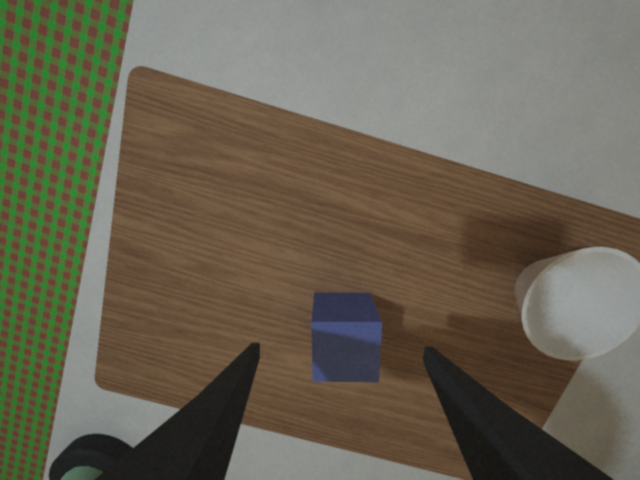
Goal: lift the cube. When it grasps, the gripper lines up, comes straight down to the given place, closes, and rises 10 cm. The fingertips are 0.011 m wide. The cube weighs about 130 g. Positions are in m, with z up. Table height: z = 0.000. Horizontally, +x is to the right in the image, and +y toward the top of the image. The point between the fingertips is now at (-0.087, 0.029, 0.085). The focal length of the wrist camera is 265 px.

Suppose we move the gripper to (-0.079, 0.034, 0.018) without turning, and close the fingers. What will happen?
It's held firmly, and lifts cleanly.
